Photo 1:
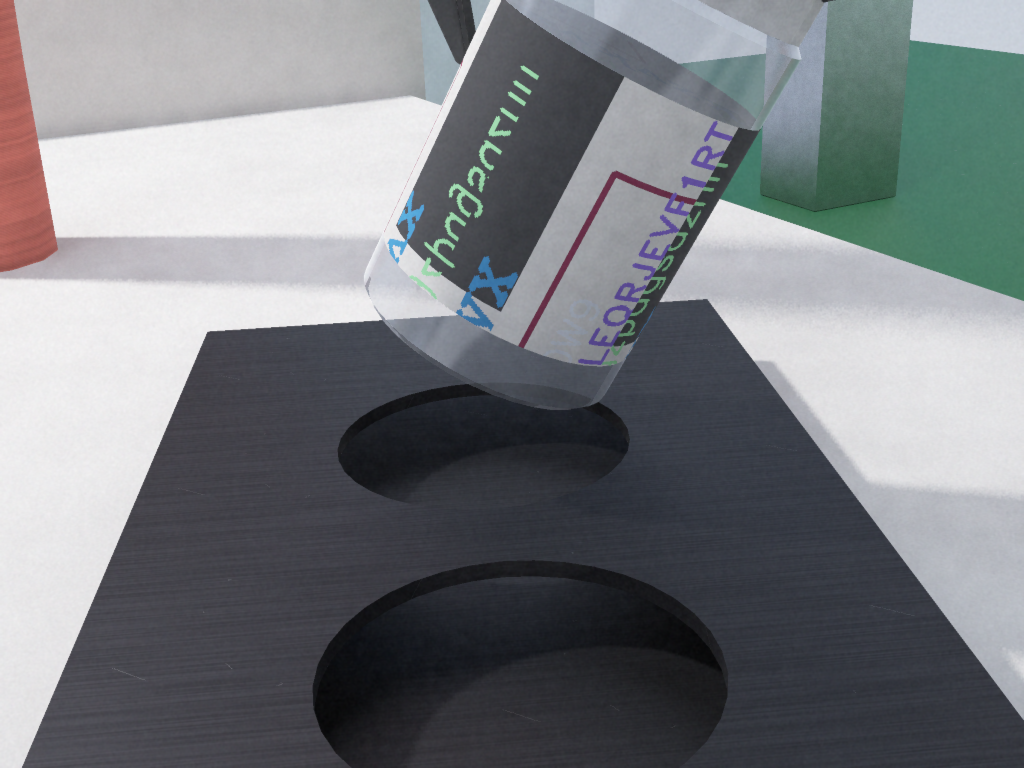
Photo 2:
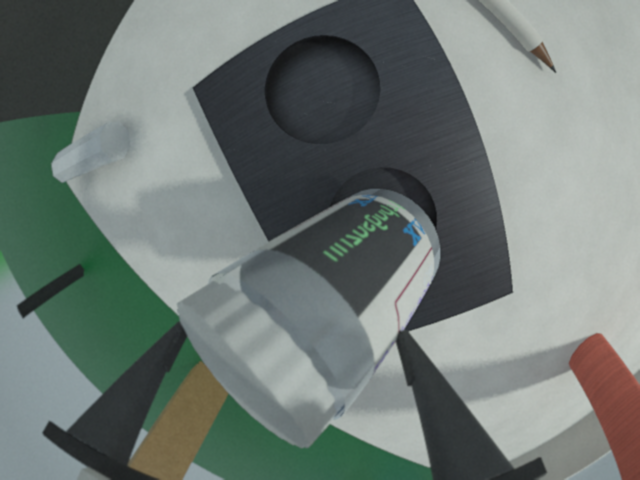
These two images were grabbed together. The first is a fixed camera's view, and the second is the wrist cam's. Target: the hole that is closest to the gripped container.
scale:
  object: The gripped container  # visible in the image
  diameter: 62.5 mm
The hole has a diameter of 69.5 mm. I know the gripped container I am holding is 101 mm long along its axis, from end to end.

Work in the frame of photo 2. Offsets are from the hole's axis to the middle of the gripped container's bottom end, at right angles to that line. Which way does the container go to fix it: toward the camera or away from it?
Toward the camera, 3.7 mm.
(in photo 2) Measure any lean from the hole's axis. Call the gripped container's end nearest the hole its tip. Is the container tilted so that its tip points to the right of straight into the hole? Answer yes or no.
yes
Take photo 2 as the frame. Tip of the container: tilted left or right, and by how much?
Right by 28°
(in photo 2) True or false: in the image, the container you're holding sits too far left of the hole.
True
